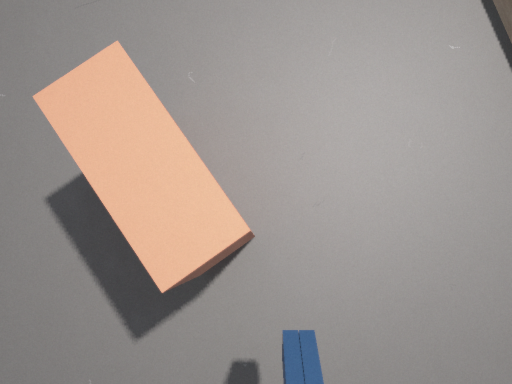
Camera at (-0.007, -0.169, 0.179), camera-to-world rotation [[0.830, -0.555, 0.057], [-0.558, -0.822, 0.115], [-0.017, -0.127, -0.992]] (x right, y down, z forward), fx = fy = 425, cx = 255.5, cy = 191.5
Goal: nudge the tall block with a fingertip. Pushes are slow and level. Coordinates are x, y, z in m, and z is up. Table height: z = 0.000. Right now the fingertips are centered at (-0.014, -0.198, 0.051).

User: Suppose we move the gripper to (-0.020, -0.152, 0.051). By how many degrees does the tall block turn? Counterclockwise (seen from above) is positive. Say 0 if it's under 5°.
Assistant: 0

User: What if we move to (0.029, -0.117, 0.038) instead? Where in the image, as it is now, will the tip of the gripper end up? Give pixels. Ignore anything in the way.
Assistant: (263, 61)
